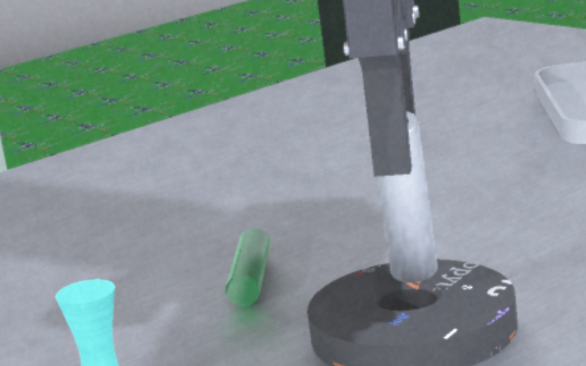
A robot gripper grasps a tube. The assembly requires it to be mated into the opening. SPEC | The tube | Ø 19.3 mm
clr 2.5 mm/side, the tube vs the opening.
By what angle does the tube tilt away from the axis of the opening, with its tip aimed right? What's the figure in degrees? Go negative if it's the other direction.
2
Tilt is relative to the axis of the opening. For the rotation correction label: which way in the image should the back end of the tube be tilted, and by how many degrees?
Right, 2°
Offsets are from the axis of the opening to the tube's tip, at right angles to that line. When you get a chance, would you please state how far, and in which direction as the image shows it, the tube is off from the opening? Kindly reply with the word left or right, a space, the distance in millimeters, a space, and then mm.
right 4 mm
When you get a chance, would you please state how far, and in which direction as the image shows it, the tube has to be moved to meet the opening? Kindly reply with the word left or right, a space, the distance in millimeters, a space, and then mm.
left 4 mm
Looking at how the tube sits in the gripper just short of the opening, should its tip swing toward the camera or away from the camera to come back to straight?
Its tip should swing 14° toward the camera.
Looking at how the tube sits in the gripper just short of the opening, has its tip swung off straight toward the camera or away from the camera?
Its tip has swung 14° away from the camera.
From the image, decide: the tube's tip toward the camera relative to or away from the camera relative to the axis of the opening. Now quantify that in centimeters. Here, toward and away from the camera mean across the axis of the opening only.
Toward, 0.2 cm
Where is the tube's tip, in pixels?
[414, 268]
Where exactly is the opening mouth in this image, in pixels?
[407, 296]
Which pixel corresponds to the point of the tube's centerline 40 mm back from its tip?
[402, 187]
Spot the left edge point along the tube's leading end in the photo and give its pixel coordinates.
[390, 271]
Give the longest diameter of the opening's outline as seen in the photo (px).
59 px
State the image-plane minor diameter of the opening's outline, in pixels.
24 px
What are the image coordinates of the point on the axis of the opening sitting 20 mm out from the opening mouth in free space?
[402, 252]
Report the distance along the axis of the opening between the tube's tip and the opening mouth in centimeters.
1.3 cm
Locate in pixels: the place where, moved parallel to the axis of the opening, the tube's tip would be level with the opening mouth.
[417, 297]
